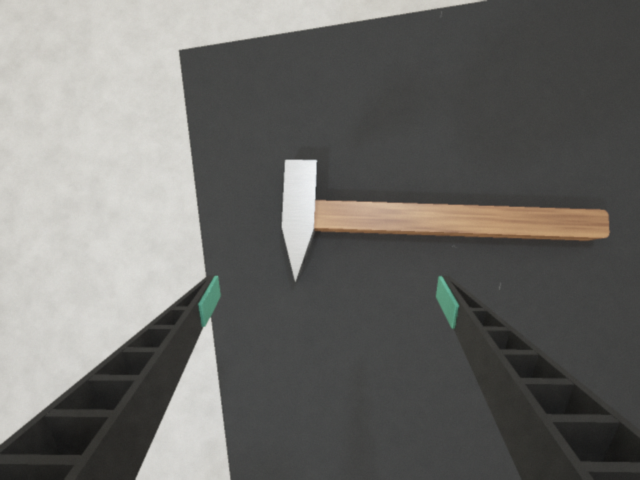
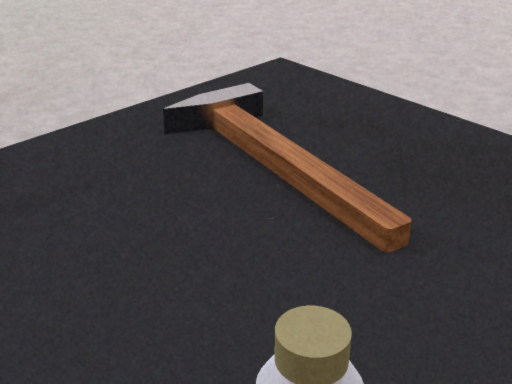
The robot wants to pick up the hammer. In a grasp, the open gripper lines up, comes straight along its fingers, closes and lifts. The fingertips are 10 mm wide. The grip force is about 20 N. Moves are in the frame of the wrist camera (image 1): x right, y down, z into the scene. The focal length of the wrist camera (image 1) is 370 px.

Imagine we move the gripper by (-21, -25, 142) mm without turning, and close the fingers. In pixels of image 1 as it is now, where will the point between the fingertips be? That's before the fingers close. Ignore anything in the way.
(298, 234)

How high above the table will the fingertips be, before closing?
19 mm

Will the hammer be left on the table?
No
